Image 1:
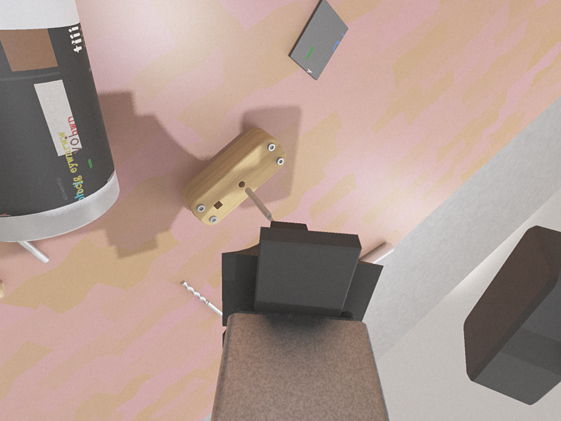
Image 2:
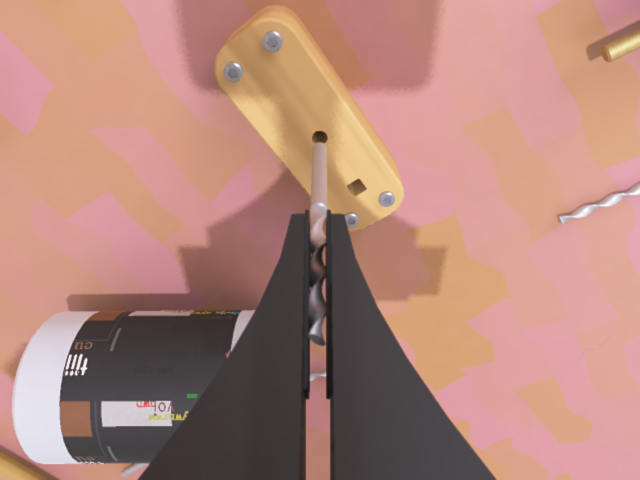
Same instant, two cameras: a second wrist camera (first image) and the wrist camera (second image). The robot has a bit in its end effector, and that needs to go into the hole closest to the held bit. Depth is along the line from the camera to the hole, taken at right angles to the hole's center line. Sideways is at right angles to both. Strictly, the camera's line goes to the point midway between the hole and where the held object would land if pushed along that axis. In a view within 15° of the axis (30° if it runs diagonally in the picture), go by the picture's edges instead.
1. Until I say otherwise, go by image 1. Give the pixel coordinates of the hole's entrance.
(241, 184)
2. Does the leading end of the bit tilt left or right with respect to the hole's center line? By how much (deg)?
2.5° right
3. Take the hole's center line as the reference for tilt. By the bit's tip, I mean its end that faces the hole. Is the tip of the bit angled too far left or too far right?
Too far right
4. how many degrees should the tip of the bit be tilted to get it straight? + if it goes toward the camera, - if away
+2.2°
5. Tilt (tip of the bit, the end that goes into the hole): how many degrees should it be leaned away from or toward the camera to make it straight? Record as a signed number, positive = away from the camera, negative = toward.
-2.2°
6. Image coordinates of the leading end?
(247, 189)
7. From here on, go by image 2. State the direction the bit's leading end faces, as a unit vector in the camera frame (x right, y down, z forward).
[0.01, -0.62, 0.79]
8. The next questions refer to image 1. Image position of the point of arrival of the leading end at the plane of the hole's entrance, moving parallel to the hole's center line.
(242, 184)
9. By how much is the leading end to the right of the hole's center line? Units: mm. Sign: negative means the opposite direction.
0.1
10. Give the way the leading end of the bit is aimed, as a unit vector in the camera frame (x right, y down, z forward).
[-0.47, -0.53, 0.70]
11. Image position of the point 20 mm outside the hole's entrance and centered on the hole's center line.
(259, 202)
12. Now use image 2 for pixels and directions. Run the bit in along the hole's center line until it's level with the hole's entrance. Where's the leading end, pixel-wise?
(319, 137)
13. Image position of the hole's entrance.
(319, 138)
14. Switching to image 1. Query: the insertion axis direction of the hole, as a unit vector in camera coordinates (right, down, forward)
[-0.52, -0.52, 0.67]
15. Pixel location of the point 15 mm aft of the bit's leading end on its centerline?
(259, 204)
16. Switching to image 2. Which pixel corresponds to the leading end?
(319, 147)
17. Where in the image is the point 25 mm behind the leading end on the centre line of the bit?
(318, 205)
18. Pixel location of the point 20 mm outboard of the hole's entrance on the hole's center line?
(319, 174)
